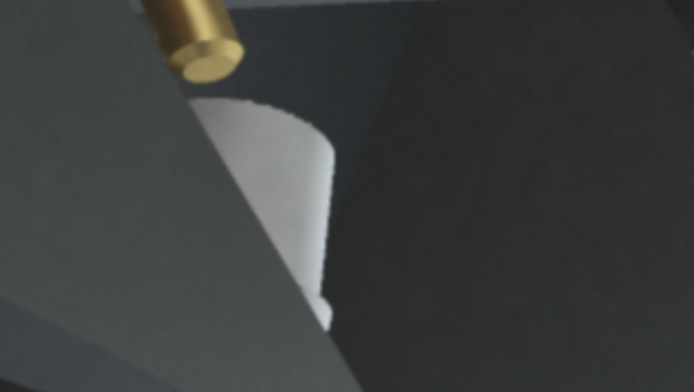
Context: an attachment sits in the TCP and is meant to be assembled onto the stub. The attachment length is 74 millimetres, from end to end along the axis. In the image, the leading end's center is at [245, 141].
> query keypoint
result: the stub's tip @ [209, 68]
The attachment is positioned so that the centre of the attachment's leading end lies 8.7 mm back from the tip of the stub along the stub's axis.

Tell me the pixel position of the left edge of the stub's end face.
[184, 75]
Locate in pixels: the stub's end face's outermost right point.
[235, 62]
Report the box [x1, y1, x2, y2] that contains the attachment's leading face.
[153, 96, 333, 181]
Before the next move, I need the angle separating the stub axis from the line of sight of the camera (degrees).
63
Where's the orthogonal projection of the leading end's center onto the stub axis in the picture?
[235, 131]
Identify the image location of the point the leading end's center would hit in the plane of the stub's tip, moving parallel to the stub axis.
[220, 80]
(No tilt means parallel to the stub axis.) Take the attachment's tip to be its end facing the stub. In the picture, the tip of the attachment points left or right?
right
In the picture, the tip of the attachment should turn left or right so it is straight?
left
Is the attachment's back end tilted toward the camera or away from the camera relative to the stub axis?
toward
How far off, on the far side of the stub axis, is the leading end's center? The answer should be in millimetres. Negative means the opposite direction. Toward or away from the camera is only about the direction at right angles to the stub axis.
+4
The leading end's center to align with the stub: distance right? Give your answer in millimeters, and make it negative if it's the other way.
-1
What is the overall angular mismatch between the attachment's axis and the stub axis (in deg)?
26
